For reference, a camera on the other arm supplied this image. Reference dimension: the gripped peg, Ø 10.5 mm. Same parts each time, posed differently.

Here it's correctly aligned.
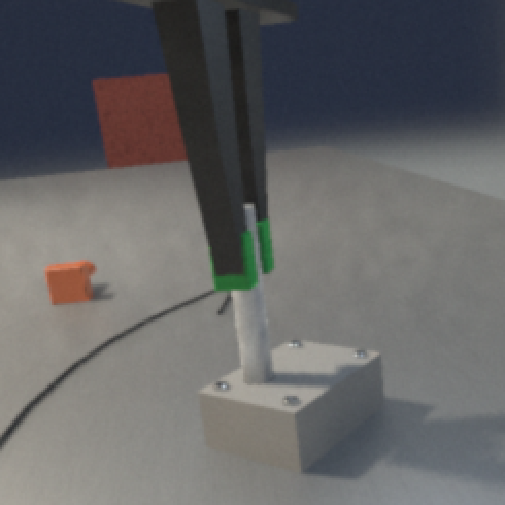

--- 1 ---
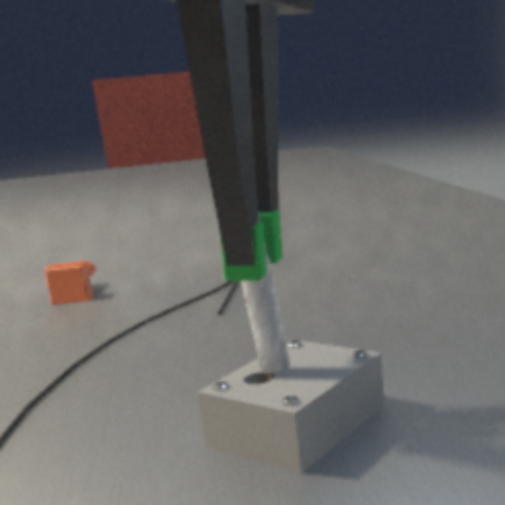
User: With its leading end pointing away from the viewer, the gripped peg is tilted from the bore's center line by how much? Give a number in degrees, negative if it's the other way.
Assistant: -6
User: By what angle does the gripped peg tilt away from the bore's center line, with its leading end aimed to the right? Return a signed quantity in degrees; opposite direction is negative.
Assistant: +5
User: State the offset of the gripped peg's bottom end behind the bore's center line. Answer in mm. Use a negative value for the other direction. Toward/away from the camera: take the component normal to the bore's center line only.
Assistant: +2
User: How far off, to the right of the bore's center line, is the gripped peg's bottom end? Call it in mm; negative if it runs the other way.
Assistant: +6
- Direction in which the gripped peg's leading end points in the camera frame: [0.19, 0.96, 0.21]

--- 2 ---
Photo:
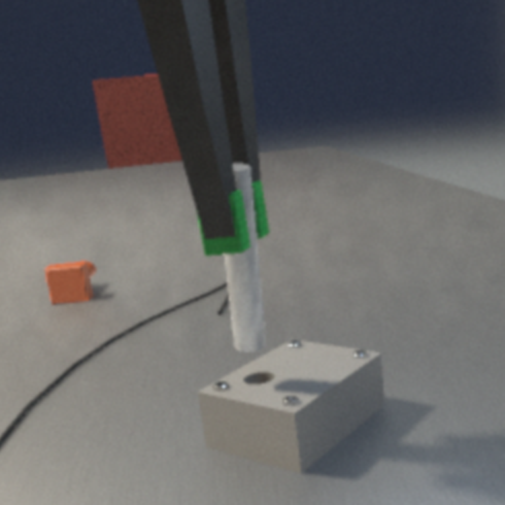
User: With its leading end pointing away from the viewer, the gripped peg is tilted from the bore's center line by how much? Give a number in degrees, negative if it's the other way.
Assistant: +6
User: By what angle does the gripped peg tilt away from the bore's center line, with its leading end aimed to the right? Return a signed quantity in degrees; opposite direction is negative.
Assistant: -1
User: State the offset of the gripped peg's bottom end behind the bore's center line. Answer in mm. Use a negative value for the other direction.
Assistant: -5
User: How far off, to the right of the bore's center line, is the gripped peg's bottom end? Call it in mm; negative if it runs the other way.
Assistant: -1
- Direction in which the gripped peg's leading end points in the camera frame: [0.05, 0.92, 0.39]

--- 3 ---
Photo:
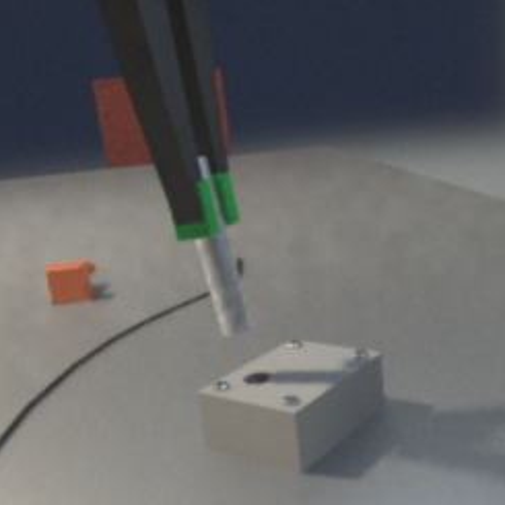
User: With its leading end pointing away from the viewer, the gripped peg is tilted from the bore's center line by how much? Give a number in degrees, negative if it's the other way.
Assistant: -8
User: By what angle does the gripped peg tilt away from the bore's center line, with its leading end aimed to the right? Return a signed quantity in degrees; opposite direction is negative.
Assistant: +8
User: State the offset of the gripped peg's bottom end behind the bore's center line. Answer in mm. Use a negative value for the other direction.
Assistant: +4
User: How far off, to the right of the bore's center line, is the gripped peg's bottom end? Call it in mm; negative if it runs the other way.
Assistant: -5
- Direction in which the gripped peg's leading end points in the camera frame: [0.25, 0.95, 0.17]

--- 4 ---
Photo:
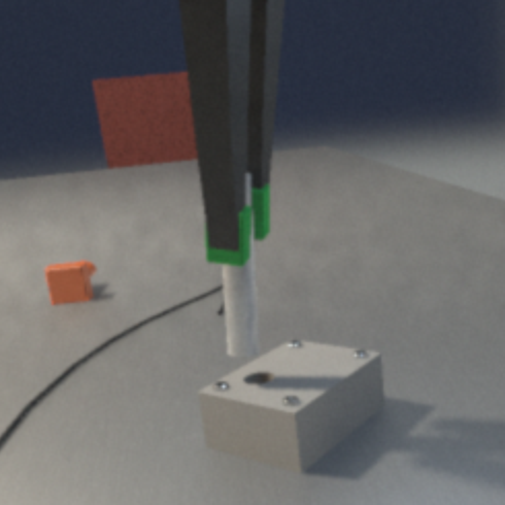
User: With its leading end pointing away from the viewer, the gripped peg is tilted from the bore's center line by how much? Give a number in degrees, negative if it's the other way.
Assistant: -2
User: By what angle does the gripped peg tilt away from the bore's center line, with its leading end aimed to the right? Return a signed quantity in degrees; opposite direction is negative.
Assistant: -4
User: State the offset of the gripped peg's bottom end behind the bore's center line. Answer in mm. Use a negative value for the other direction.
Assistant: -2
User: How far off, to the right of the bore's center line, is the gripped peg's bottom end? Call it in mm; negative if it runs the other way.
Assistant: -4
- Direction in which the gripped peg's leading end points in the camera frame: [0.03, 0.97, 0.25]

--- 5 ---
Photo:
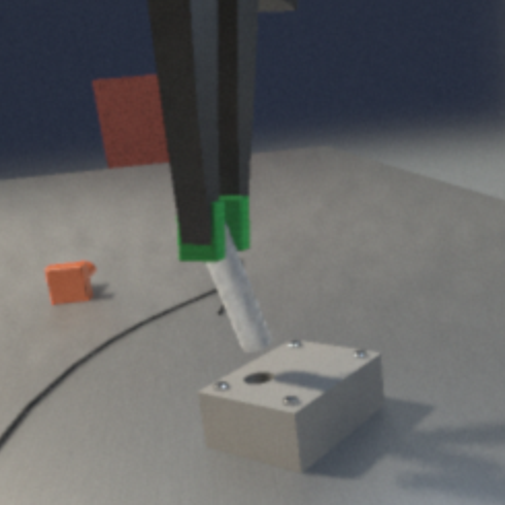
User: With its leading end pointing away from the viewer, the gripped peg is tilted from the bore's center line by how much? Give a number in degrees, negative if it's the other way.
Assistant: +9
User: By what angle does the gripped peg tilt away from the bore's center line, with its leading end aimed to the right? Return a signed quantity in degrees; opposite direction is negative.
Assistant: +13
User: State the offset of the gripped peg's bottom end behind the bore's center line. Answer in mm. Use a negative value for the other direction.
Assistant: +2
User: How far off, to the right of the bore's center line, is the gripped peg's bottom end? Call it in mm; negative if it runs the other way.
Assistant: +1
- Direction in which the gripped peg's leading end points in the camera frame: [0.29, 0.84, 0.45]

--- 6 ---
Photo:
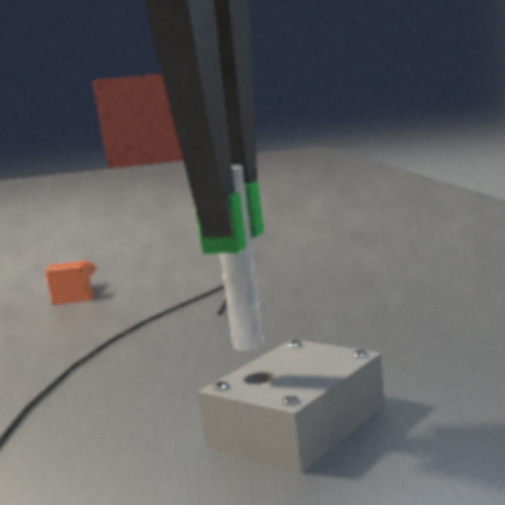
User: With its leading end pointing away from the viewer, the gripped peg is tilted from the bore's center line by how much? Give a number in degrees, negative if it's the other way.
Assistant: +2
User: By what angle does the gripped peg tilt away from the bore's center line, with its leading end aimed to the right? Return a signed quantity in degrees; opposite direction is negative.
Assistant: 0
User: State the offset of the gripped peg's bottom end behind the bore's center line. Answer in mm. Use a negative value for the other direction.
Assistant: -1
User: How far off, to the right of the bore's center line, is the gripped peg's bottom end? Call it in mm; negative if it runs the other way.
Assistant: -2
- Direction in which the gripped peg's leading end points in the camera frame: [0.09, 0.94, 0.32]

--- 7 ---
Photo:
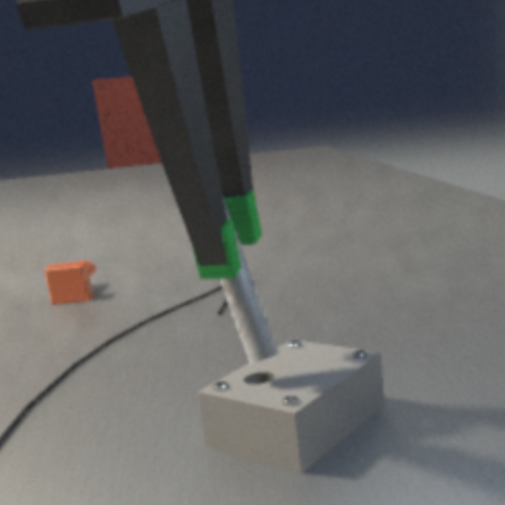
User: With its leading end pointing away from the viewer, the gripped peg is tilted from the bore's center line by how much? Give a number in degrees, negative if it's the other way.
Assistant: -20
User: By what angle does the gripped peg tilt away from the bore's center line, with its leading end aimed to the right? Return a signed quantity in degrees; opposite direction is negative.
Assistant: +13
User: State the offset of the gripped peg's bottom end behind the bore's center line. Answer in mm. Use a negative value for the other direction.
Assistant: -5
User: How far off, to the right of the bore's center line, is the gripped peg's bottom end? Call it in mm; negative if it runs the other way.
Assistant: +3
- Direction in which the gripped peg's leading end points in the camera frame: [0.34, 0.94, -0.03]
